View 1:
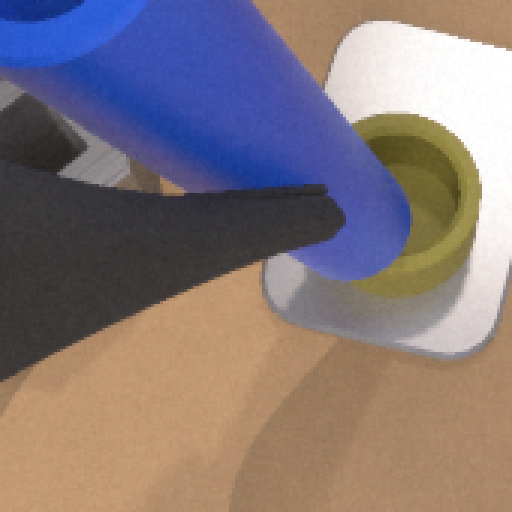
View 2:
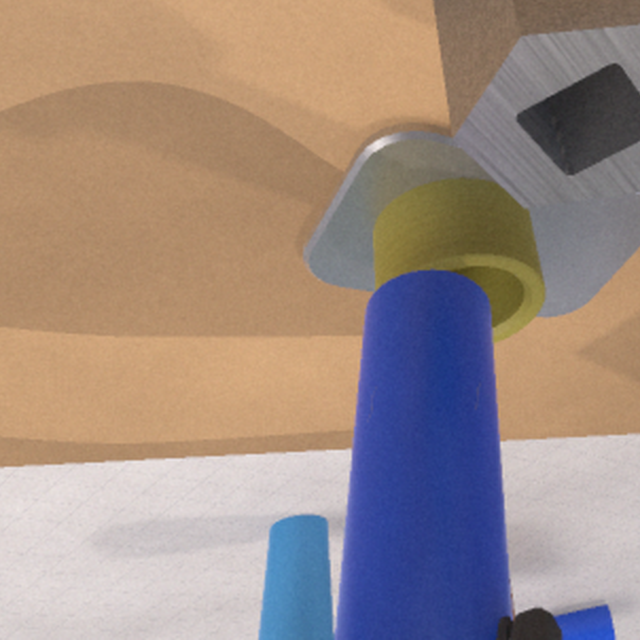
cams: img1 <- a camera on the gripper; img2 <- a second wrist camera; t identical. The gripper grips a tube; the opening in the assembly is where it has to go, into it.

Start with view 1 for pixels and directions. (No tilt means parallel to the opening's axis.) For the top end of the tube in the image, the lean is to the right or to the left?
left
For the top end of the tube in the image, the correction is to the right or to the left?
right
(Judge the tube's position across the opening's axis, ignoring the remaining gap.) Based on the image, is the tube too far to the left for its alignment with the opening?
Yes
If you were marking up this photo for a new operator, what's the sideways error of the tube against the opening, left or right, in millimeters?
Left, 7.4 mm
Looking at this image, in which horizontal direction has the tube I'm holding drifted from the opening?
To the left.
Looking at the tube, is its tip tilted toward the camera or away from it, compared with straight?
away
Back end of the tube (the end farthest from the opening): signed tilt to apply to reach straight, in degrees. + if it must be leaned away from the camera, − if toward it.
5°
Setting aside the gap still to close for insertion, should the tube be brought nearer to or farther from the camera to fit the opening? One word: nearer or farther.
farther
